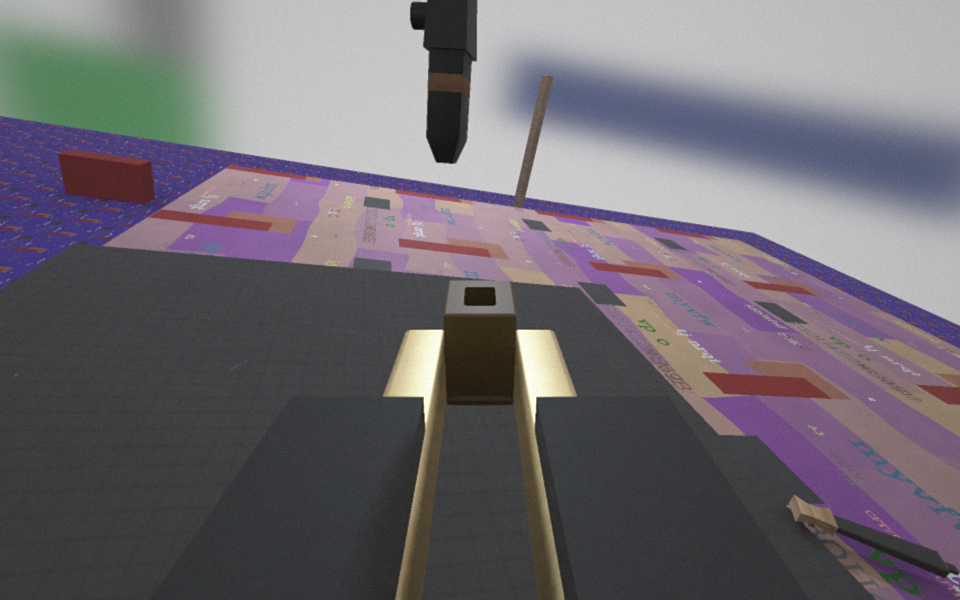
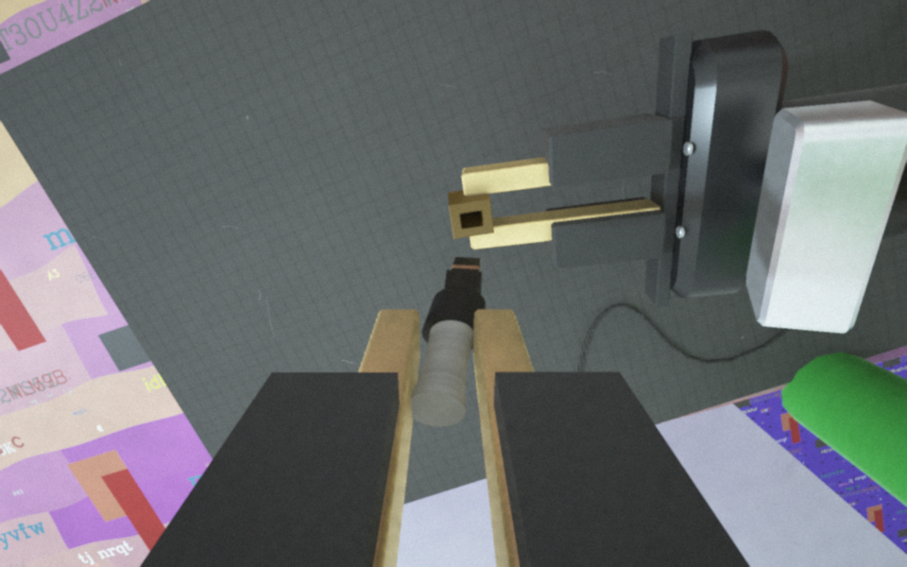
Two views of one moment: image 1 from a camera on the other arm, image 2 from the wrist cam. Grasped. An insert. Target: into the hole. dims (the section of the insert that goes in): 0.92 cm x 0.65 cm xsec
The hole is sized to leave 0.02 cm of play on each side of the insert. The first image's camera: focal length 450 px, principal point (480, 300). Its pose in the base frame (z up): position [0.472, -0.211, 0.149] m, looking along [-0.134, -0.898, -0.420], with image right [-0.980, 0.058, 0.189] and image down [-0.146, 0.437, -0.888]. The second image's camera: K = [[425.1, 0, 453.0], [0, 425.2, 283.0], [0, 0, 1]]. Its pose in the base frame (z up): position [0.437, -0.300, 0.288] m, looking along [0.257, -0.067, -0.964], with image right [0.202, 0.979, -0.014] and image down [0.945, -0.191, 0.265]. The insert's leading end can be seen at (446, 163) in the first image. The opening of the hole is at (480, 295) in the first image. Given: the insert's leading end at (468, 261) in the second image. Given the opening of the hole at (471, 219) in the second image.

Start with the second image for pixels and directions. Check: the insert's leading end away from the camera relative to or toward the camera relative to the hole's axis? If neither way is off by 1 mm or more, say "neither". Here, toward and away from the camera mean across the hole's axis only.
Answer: Away

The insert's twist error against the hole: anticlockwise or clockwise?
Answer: The twist error is clockwise.

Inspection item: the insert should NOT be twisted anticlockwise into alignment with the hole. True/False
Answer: False

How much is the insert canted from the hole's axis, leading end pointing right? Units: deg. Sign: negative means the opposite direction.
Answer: 7

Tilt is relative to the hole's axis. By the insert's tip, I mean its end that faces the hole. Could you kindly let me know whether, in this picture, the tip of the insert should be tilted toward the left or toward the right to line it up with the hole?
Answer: The tip should be tilted toward the left.

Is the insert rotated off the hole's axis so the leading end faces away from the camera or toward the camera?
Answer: Away

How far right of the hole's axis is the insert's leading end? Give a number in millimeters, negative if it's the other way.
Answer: -4

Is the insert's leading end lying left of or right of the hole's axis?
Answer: Left

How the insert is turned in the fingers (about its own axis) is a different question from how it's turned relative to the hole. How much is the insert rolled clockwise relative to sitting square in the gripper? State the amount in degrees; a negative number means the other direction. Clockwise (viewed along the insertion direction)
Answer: 0
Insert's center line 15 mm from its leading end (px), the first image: (450, 80)
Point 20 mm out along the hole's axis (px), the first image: (480, 205)
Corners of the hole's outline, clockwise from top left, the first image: (464, 286), (495, 286), (496, 305), (463, 305)
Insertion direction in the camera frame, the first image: [0.00, 0.90, 0.44]
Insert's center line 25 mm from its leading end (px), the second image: (462, 288)
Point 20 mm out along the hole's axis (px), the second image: (475, 235)
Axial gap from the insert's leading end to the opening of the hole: 28 mm
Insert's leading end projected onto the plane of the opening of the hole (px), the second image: (464, 236)
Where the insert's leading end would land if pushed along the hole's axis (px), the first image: (450, 288)

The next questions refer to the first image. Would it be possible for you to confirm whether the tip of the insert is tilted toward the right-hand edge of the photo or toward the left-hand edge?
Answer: It is tilted toward the left-hand edge.

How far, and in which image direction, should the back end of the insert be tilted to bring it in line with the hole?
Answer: 4° to the left
